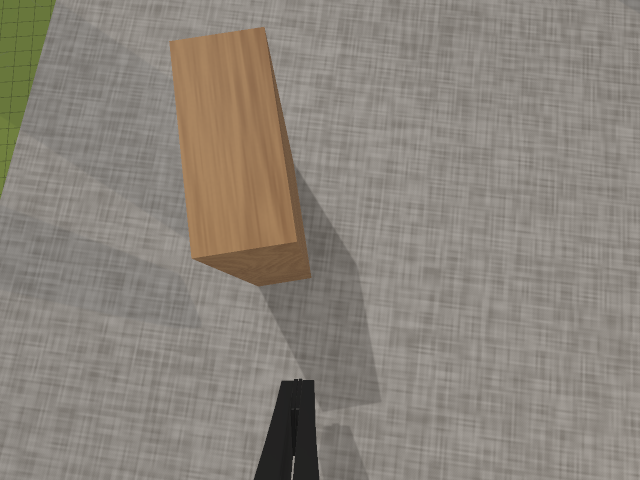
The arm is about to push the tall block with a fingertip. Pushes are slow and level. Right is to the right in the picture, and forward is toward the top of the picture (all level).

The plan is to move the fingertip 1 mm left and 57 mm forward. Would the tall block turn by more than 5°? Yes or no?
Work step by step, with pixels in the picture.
The push goes from (299, 400) to (297, 237).
In the picture, it goes mostly up.
The center of mass is at (260, 193). Projected to the push's height, it's at (264, 199).
The push's line passes right of the center of mass.
Pushing up, right of the center of mass, turns it counterclockwise.
Answer: Yes

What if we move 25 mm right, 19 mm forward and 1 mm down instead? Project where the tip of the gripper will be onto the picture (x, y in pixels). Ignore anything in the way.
(370, 344)

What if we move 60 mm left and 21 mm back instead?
(121, 463)

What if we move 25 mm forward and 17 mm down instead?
(302, 324)

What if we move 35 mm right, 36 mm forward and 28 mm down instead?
(385, 299)

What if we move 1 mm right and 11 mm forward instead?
(301, 367)

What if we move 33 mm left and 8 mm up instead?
(197, 405)

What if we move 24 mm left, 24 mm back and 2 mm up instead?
(224, 479)
